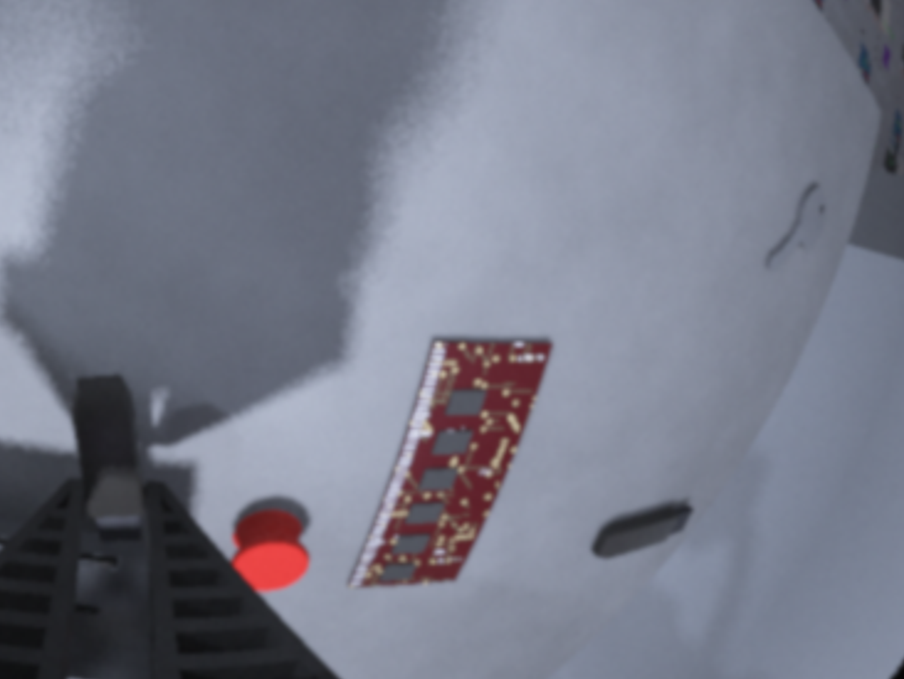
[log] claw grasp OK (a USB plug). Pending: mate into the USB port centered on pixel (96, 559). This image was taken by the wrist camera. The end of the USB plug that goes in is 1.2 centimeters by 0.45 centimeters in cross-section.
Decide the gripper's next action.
Tilt the USB plug's tail end 7° right and 3° to the far side, pivoting on its leading end. Twist it 8° clockwise, as seen from its tail end. Shift the USB plug 6.9 mm left and 1.4 mm to the near side. Then push it straight in.

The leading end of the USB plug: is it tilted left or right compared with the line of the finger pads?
Right
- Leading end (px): (121, 536)
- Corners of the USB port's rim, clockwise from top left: (77, 551), (119, 557), (116, 568), (73, 562)
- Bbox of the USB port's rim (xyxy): [73, 551, 119, 568]
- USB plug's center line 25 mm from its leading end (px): (112, 472)
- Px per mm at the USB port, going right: 3.5
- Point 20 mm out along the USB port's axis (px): (96, 511)
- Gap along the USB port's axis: 9.0 mm
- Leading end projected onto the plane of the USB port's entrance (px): (121, 557)
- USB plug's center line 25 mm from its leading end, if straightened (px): (124, 469)
